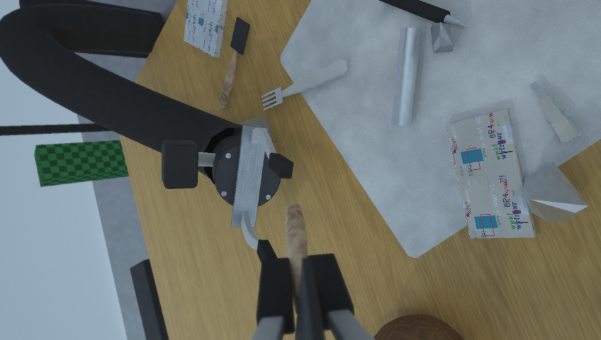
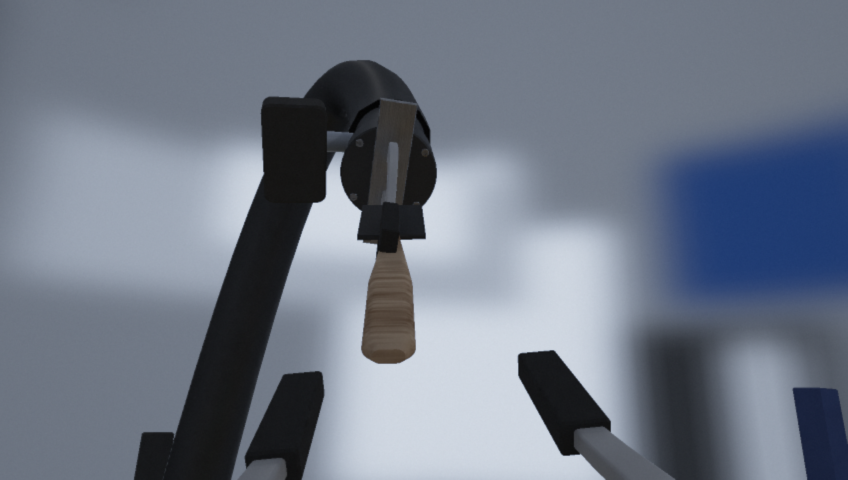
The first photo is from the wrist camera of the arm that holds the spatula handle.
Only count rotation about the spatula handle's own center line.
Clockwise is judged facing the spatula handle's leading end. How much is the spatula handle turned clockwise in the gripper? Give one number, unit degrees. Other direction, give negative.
-8.7
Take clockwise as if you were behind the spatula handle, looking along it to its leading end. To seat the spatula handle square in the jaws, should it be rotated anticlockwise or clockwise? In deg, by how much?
anticlockwise, 8.7°
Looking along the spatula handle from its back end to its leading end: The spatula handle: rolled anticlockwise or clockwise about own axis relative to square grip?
clockwise
